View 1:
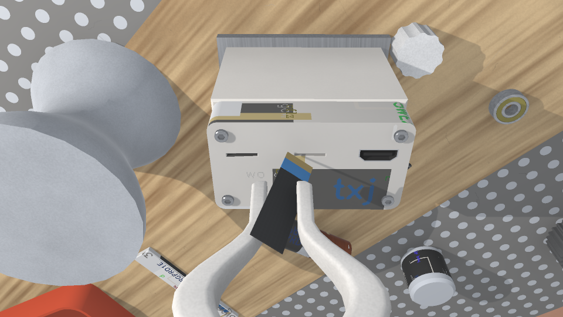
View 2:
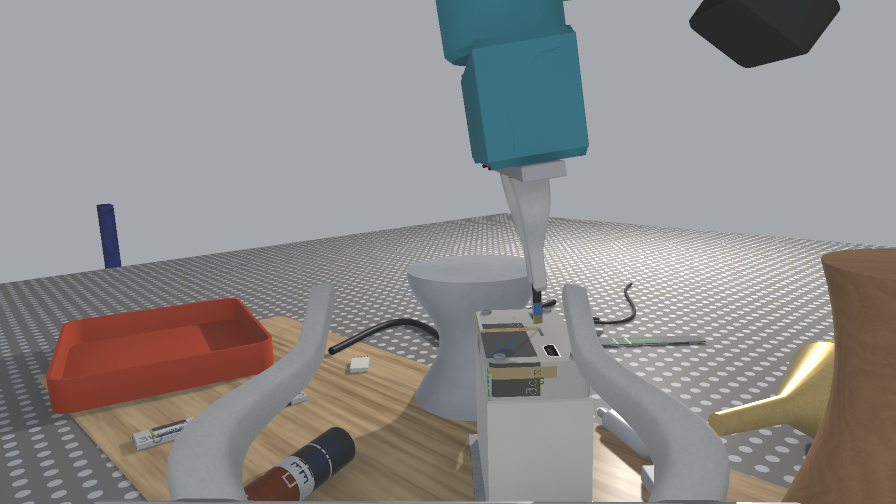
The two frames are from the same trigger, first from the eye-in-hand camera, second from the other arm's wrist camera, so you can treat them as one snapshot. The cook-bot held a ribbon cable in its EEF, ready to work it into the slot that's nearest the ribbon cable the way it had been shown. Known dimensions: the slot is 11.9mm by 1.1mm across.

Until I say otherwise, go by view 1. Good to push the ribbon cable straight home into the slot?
No. Tilt the ribbon cable's tail end 15° right and 2° to the far side, pivoting on its leading end. Twist it 29° counterclockwise, as seen from its tail end. Shift the ribbon cable 4.1 mm right. Then slide it straight in.
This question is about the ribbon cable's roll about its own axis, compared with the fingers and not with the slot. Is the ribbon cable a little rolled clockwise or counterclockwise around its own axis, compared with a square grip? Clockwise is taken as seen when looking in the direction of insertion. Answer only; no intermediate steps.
Clockwise
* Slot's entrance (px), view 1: [310, 155]
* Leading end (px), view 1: [299, 160]
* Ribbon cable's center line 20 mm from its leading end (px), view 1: [286, 192]
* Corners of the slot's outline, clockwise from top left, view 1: [294, 154], [325, 154], [325, 156], [294, 156]
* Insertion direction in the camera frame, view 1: [0.00, -0.59, 0.81]
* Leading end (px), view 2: [537, 323]
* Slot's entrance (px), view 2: [540, 331]
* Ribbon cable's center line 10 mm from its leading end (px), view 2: [537, 302]
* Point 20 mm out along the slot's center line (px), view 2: [540, 290]
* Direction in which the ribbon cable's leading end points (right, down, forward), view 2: [0.02, 1.00, -0.08]
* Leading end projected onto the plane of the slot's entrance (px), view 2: [537, 329]
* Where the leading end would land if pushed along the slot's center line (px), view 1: [299, 156]
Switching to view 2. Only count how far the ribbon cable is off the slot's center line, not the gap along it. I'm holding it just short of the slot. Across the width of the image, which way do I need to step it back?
To the right.
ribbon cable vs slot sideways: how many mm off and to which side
1.1 mm, left
